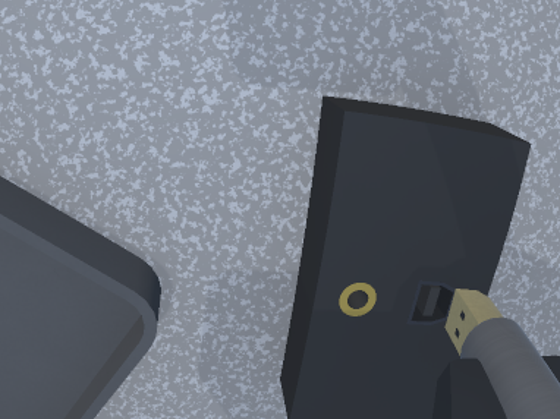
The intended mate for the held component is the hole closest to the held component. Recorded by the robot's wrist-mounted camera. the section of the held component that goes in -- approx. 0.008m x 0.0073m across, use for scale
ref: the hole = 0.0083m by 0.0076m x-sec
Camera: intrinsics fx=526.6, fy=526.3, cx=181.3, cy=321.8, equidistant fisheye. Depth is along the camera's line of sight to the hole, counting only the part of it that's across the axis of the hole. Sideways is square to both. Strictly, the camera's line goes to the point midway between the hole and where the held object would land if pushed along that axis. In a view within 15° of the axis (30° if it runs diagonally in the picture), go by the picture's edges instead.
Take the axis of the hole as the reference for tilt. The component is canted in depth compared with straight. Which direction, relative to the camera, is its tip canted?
Away from the camera

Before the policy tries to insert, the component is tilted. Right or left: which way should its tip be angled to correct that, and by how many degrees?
Left, 2.7 degrees

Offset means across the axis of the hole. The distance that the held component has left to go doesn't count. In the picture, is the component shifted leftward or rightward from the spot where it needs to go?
It's shifted rightward.

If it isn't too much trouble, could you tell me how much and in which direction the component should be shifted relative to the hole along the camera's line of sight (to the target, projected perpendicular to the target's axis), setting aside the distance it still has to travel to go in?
2 mm away from the camera

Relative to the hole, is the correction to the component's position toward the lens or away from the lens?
Away from the lens

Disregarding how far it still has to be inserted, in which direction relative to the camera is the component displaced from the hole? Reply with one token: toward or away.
toward
